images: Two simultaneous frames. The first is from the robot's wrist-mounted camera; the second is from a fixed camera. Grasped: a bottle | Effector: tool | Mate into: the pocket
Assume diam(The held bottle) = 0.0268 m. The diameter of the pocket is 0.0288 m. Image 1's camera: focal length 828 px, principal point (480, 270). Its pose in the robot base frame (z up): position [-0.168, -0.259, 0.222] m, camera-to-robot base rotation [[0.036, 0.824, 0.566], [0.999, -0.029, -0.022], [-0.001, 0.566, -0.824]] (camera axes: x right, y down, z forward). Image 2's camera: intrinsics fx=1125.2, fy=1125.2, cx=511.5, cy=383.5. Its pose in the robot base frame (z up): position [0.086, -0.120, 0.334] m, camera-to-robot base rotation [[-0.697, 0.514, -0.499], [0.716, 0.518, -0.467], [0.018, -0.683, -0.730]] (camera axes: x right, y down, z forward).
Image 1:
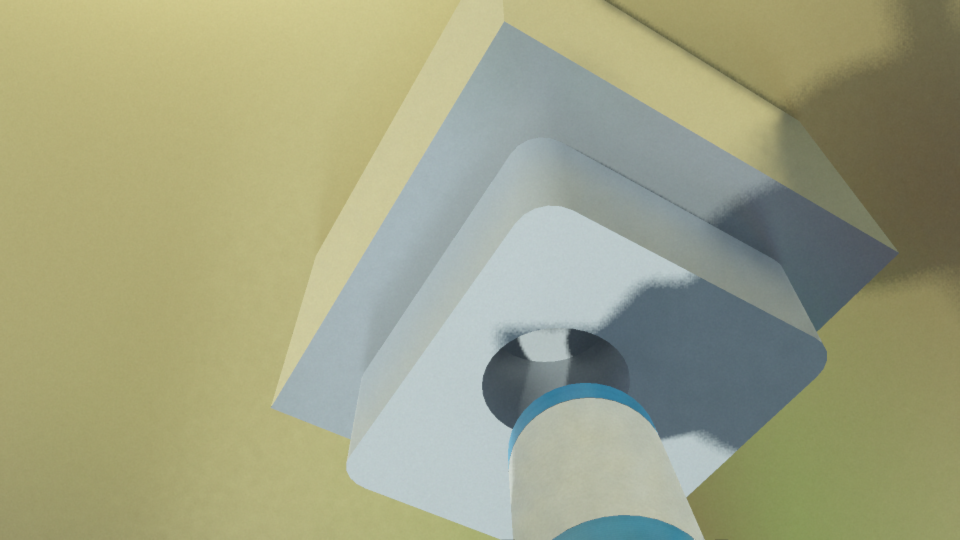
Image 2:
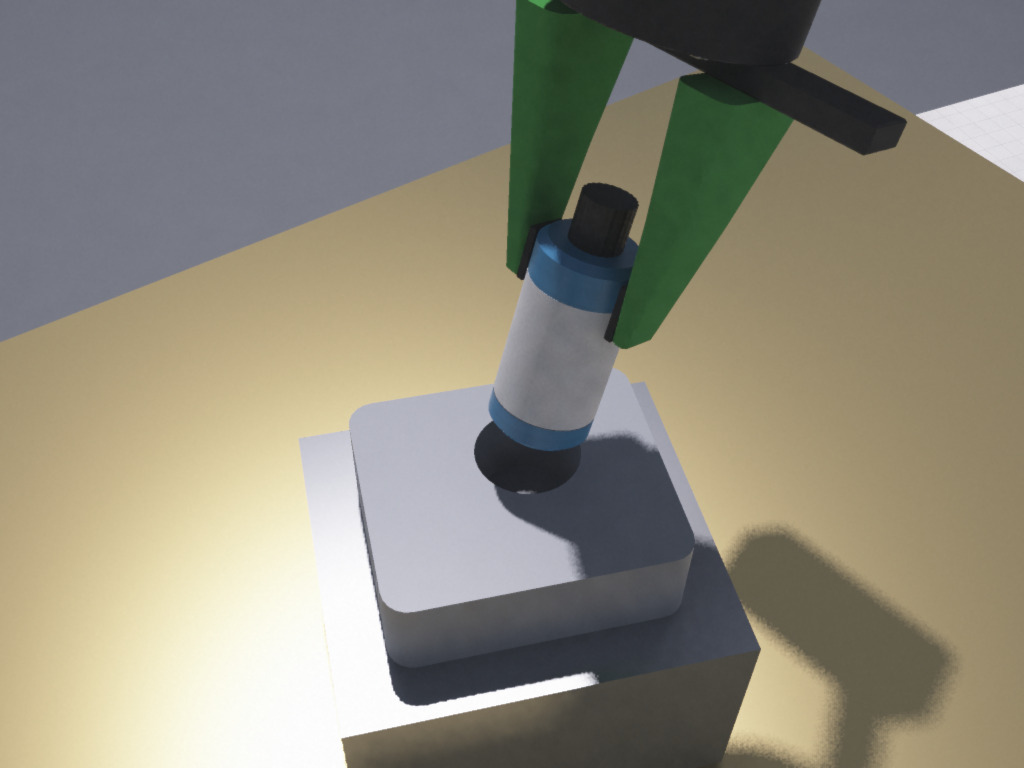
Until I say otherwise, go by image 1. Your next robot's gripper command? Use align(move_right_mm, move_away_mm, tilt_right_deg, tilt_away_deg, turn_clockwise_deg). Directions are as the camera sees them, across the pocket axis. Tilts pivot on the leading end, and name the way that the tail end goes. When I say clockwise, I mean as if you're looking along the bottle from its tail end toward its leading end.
align(-3.5, -1.2, -3, 18, 0)
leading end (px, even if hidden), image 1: (581, 446)
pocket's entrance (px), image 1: (555, 385)
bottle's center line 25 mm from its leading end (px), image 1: (601, 527)
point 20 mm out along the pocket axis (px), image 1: (564, 463)
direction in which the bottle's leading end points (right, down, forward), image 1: [0.00, -0.28, 0.96]
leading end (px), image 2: (537, 422)
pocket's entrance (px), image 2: (527, 451)
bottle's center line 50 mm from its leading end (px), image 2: (591, 253)
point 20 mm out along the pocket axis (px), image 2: (529, 401)
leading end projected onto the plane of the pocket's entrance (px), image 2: (535, 460)
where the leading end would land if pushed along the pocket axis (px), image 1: (574, 388)
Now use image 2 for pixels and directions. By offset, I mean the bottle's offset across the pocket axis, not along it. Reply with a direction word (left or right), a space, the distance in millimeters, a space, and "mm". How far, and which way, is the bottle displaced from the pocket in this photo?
right 2.1 mm
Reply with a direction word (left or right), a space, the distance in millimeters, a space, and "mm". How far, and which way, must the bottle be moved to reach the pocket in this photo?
left 2.1 mm
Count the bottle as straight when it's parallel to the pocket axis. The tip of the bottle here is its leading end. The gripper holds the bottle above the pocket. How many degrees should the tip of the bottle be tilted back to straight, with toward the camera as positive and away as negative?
-13°
